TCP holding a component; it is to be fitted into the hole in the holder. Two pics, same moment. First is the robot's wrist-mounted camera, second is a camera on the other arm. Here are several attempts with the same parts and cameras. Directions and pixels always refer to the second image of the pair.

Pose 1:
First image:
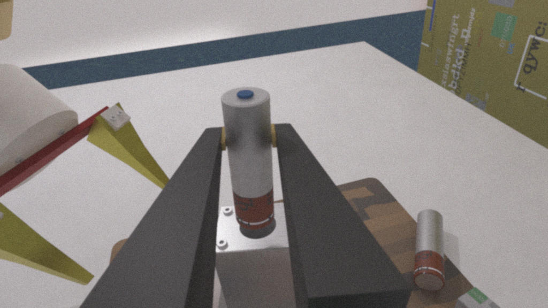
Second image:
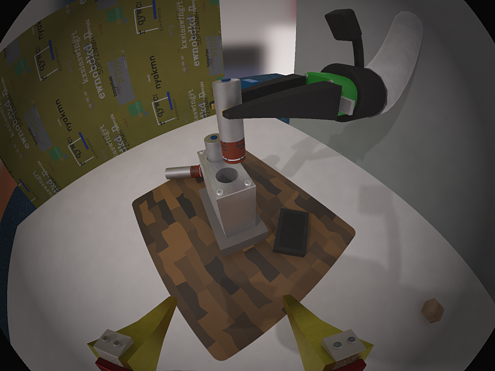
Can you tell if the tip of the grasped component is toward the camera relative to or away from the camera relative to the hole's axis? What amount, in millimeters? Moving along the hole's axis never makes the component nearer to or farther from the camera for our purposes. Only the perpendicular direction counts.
away, 3.7 mm

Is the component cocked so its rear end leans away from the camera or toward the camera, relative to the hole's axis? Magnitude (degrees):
away, 4°

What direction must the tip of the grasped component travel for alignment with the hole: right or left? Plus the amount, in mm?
left, 8.9 mm

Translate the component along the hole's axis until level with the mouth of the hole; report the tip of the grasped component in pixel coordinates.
x=235, y=171

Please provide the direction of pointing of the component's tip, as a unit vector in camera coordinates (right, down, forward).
[0.05, 0.74, 0.67]

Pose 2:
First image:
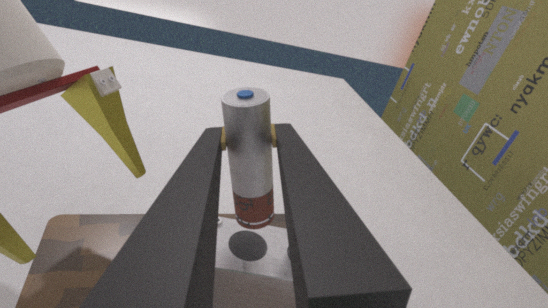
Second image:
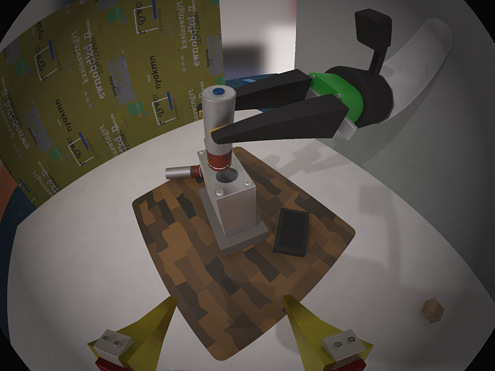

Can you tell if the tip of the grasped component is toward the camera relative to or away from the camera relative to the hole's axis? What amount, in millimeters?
toward, 1.2 mm

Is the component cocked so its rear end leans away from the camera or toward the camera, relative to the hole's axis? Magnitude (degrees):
toward, 15°

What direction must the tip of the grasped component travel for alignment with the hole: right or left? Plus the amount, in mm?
right, 4.9 mm

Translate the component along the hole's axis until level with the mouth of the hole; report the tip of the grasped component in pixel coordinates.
x=222, y=176

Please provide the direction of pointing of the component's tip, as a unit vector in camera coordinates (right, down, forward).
[-0.11, 0.50, 0.86]

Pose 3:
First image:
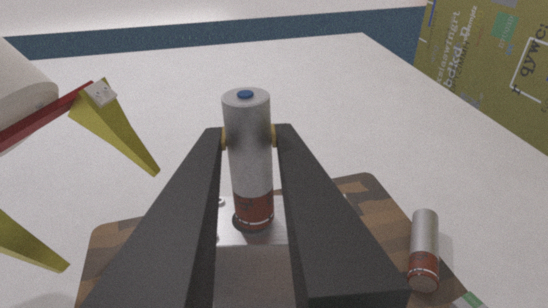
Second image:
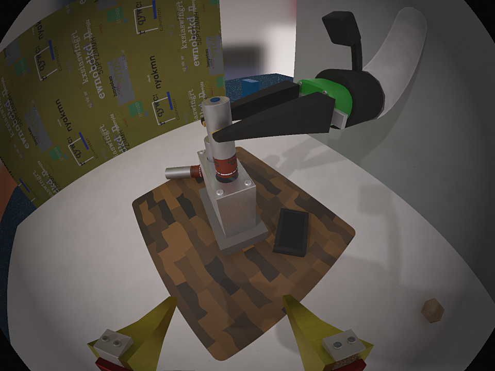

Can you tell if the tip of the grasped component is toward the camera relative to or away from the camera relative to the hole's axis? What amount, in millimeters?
away, 2.4 mm

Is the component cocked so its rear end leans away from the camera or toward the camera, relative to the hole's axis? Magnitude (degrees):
toward, 1°

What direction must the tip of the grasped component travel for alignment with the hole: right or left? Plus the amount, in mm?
left, 0.8 mm

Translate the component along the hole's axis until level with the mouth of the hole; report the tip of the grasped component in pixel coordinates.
x=227, y=173

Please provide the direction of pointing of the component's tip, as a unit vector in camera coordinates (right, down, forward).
[0.06, 0.68, 0.73]

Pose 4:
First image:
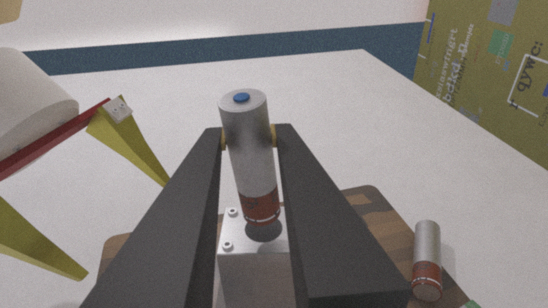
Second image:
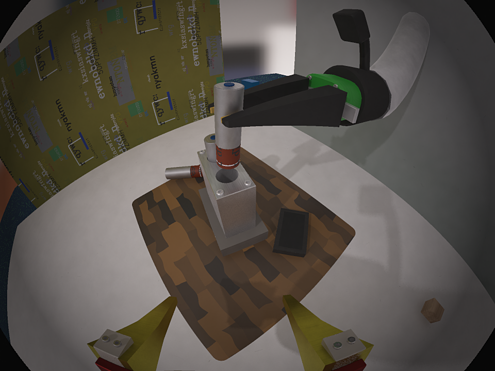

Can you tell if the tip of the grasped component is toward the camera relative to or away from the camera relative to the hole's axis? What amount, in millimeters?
away, 0.5 mm

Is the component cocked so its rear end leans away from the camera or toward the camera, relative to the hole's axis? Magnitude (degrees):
toward, 3°

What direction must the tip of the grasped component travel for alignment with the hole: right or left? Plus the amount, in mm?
left, 2.7 mm

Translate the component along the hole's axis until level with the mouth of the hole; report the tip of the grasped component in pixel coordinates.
x=229, y=174

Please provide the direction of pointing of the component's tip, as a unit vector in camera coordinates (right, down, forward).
[-0.07, 0.67, 0.74]

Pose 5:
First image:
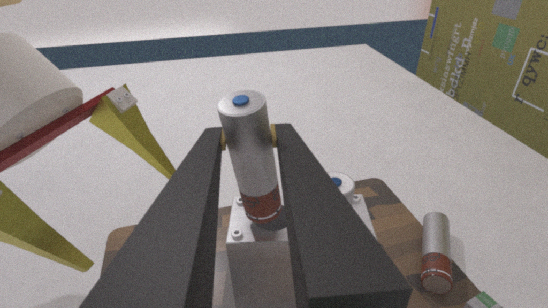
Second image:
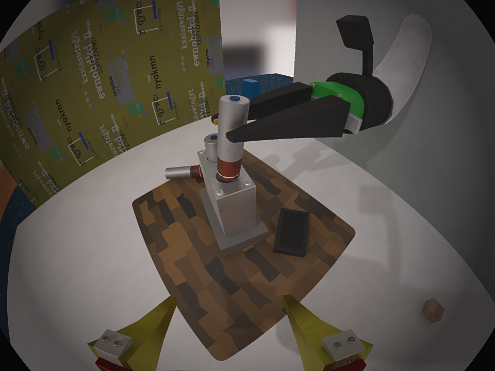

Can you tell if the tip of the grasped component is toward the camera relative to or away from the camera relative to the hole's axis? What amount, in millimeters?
toward, 5.0 mm

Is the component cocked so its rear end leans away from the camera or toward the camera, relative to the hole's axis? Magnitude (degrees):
toward, 3°

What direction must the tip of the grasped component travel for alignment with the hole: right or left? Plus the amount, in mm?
left, 1.6 mm

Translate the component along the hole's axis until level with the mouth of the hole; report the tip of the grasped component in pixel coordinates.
x=229, y=178

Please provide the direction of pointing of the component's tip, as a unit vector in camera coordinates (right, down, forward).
[-0.13, 0.67, 0.73]

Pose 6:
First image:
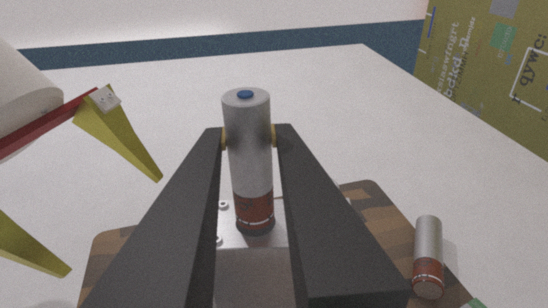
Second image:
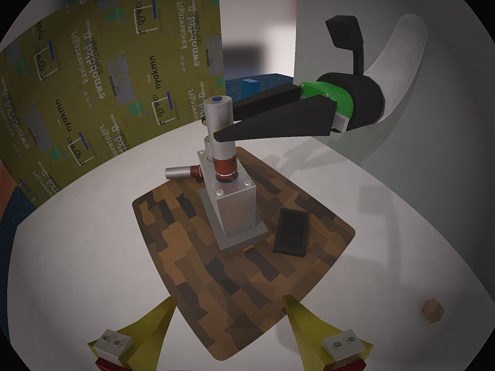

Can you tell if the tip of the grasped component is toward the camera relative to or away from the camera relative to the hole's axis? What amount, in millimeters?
0.0 mm

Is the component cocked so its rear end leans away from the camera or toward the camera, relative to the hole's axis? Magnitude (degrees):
0°

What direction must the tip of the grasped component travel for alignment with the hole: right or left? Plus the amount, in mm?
0.0 mm

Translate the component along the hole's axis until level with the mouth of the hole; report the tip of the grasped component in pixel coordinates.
x=227, y=174

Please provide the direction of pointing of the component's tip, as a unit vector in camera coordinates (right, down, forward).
[0.03, 0.70, 0.72]
